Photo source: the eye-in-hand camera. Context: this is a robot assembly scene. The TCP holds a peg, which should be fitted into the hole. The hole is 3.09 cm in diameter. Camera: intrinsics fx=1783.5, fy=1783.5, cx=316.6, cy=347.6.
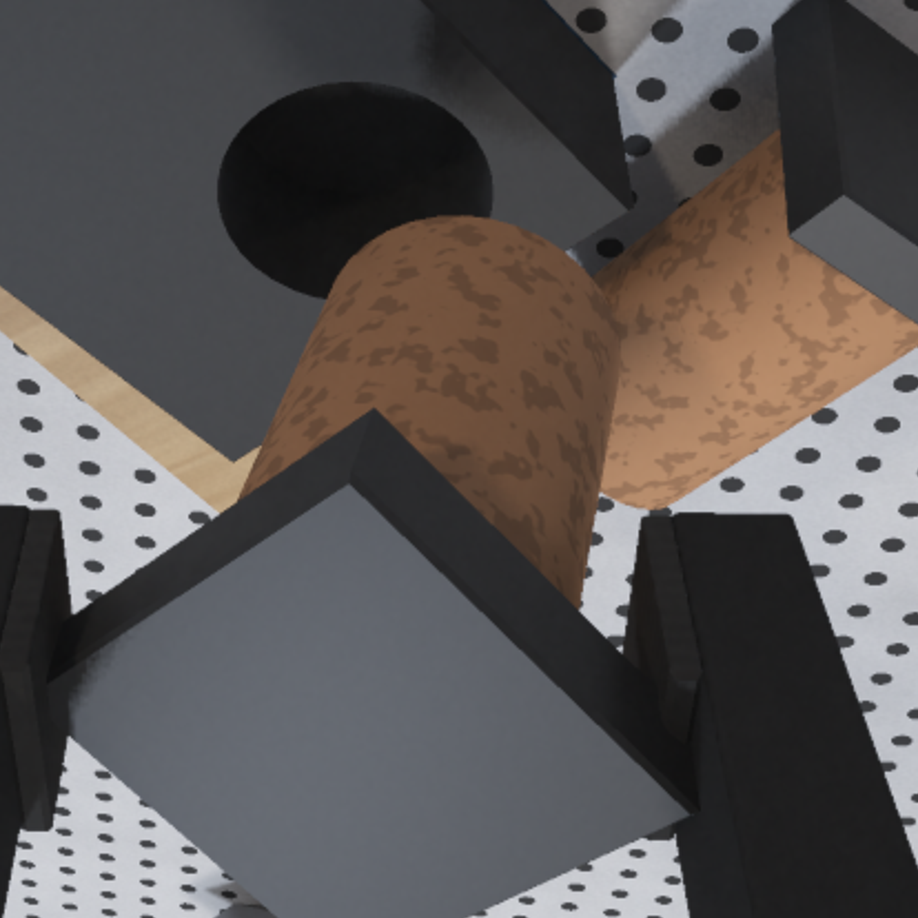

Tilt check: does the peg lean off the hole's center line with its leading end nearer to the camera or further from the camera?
Further
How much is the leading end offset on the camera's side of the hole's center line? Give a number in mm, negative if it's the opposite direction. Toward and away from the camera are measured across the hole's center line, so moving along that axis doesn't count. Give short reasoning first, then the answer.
Leading end at (469, 349), hole at (354, 197)
Gap along the axis ≈ 26.9 mm
Pushed straight in, it lands at (461, 185)
Its miss has a component of 10.9 px nearer to the camera
Scale that way ≈ 7.19 px/mm
Offset = 10.9 / 7.19 = 1.5 mm
Final answer: 1.5
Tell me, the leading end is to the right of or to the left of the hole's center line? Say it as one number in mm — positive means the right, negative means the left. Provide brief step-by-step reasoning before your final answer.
Leading end at (469, 349), hole at (354, 197)
Gap along the axis ≈ 26.9 mm
Pushed straight in, it lands at (461, 185)
Its miss has a component of 107.0 px to the right
Scale that way ≈ 9.0 px/mm
Offset = 107.0 / 9.0 = 11.9 mm
Final answer: 11.9
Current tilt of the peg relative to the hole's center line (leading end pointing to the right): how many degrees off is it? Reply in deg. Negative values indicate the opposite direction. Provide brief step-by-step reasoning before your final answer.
Leading end at (469, 349)
50 mm back along its center line: (363, 694)
If it were straight, that would be at (488, 775)
The difference has a component of 124.5 px to the left
At about 12.88 px/mm, that's 124.5 / 12.88 = 9.7 mm
Its back end leans asin(9.7 / 50) = 11° that way, so its leading end points to the right
Final answer: 11
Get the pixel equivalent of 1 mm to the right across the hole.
9.0
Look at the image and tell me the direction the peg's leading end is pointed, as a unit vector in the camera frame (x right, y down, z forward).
[0.23, -0.53, 0.82]
